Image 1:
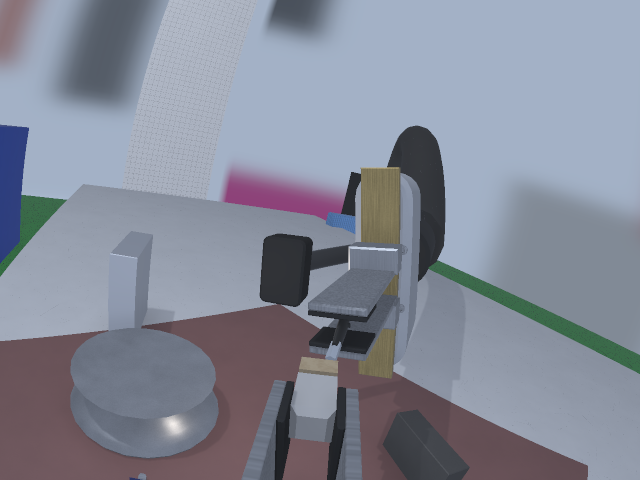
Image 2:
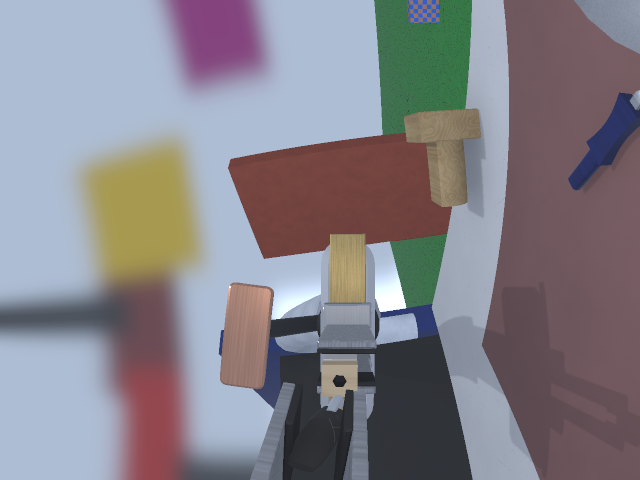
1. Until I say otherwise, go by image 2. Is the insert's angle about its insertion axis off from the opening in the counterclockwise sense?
No.
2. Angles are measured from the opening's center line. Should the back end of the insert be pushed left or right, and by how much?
Right, 11°
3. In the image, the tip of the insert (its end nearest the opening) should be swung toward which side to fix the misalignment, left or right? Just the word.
left
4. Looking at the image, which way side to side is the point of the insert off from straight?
Right
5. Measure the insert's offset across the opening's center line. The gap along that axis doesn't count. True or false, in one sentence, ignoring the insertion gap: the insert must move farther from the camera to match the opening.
False, it must not move farther from the camera.
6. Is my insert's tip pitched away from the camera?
No.
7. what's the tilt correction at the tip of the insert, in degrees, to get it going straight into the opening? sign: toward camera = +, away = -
-12°
